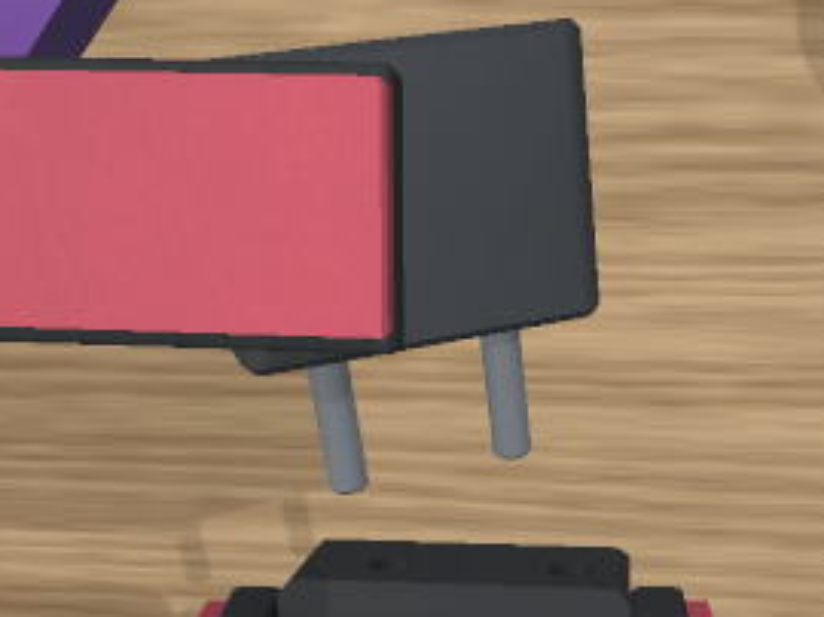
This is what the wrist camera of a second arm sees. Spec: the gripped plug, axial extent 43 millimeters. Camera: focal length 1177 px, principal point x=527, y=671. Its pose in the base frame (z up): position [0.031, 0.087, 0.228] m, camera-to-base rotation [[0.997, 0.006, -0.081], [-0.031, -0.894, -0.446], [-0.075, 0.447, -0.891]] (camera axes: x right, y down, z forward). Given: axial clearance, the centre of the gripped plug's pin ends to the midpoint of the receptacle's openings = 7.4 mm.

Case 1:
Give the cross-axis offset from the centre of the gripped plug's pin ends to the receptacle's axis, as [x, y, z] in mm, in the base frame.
[6.6, 0.5, 11.1]

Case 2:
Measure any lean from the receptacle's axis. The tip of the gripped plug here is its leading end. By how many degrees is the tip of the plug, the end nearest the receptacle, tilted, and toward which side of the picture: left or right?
7° to the right

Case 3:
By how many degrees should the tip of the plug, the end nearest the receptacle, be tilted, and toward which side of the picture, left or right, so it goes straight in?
7° to the left

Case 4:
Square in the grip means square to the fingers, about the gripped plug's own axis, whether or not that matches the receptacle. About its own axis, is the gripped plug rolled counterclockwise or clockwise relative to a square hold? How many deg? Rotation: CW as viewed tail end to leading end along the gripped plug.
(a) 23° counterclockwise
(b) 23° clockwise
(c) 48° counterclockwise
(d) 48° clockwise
a

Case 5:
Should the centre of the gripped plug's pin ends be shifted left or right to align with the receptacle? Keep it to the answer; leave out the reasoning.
Right

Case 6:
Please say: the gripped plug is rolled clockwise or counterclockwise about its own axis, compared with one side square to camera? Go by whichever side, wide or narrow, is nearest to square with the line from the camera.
Counterclockwise

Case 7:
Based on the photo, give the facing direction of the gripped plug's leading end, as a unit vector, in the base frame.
[0.07, -1.00, -0.04]

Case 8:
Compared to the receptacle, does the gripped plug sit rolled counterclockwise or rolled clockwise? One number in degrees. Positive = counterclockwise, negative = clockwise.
24

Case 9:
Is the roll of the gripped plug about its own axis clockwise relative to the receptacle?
No

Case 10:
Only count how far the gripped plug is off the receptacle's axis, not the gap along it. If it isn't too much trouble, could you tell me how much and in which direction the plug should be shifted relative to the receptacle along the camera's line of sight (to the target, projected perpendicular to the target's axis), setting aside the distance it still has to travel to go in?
11.9 mm toward the camera

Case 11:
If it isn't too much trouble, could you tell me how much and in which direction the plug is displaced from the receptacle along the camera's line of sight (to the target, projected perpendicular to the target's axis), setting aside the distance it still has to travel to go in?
11.9 mm away from the camera

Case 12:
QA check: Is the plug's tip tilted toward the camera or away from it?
The tip is tilted 6° away from the camera.

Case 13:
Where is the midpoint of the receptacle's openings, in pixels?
x=481, y=567

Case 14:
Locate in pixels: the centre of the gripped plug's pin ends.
x=433, y=471

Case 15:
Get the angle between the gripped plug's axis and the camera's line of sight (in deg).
71

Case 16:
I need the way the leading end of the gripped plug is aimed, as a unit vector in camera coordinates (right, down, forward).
[0.10, 0.87, 0.48]

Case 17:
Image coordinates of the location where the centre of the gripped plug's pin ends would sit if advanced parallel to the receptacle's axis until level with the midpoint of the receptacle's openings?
x=434, y=535
